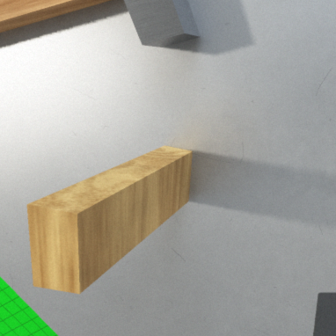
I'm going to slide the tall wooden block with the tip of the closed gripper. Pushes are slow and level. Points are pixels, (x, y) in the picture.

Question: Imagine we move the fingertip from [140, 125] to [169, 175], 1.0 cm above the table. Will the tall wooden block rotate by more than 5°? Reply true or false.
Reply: true
